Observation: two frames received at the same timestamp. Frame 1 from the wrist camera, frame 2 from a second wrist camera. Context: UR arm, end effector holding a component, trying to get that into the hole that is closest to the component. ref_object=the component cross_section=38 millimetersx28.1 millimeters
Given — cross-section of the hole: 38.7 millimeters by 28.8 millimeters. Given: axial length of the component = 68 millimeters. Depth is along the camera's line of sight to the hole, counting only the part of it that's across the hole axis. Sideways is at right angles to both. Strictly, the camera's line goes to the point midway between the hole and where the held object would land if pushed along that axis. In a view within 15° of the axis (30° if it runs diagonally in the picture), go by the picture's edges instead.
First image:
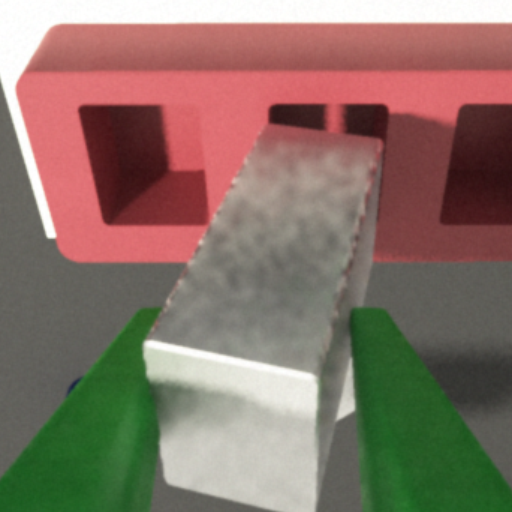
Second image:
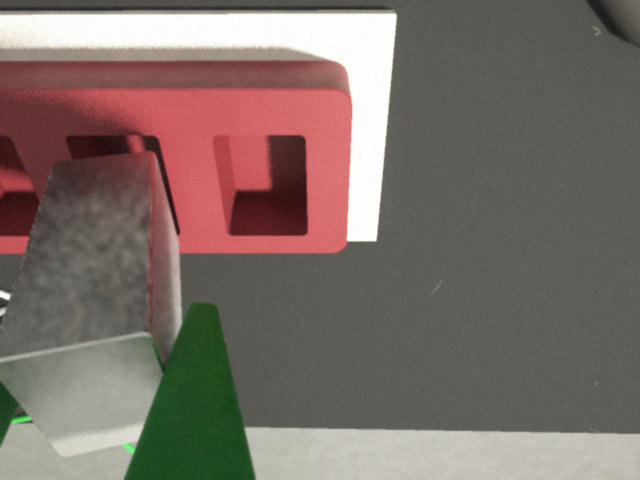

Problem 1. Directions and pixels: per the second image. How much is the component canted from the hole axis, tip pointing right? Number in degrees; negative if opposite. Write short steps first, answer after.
Tip at (121, 208)
50 mm back along its center line: (108, 335)
If it were straight, that would be at (48, 331)
The difference has a component of 53.0 px right
At about 4.61 px/mm, that's 53.0 / 4.61 = 11.5 mm
Its back end leans asin(11.5 / 50) = 13° that way, so its tip points left
Answer: -13
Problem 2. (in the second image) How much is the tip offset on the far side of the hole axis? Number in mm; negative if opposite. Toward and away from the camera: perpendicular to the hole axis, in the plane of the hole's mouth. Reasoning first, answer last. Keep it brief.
The second image: tip at (121, 208), hole at (127, 189)
The first image: tip at (319, 197), hole at (326, 168)
Let g be the gap along the axis, d the offset away from the second image's camera, and s the offset to the right in the second image
s ≈ 1.6 mm
In the second image it looks 5.8 mm out along the axis: 0.62 g + 0.79 d - 0.01 s = 5.8
In the first image it looks 6.8 mm out along the axis: 0.62 g - 0.58 d - 0.53 s = 6.8
Solving: g = 11.1 mm, d = -1.3 mm
Answer: -1.3
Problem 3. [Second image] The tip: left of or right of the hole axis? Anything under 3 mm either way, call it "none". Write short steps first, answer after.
Tip at (121, 208), hole at (127, 189)
Gap along the axis ≈ 11.1 mm
Pushed straight in, it lands at (133, 189)
Its miss has a component of 5.1 px right
Scale that way ≈ 3.26 px/mm
Offset = 5.1 / 3.26 = 1.6 mm
Answer: none
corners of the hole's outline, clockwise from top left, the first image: (267, 103), (390, 103), (377, 225), (270, 225)
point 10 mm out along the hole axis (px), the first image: (328, 194)
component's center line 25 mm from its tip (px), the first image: (295, 266)
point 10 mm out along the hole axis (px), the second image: (116, 206)
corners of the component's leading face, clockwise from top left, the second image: (53, 162), (153, 151), (177, 245), (94, 258)
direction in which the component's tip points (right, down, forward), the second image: [-0.24, -0.64, 0.73]
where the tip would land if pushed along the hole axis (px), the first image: (318, 169)
